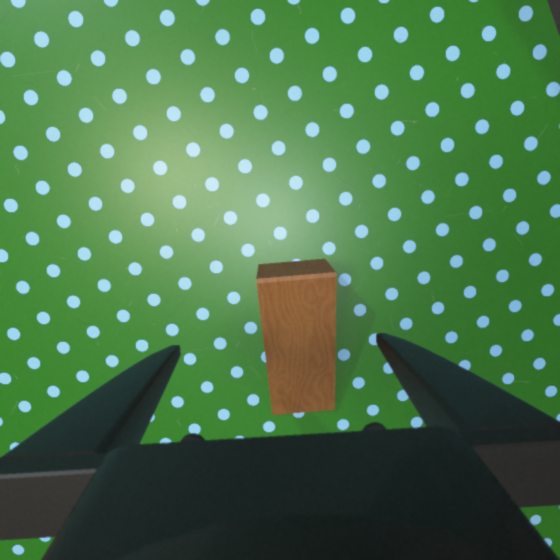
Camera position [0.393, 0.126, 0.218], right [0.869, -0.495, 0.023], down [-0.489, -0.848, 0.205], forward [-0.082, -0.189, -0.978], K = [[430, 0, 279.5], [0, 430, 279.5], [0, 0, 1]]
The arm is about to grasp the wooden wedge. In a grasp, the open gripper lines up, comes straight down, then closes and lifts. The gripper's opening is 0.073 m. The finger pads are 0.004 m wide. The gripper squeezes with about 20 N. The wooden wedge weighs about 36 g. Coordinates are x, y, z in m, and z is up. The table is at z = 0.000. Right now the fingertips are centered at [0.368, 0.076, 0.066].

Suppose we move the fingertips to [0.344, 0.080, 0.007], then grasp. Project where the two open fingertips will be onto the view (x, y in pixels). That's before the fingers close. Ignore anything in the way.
[159, 322] and [302, 314]

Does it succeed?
No

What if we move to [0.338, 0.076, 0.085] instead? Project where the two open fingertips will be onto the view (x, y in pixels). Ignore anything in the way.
[95, 411] and [312, 398]

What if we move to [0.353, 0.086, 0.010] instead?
[167, 306] and [314, 298]

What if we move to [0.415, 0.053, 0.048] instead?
[317, 325] and [492, 315]

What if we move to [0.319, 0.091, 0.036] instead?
[83, 348] and [248, 339]
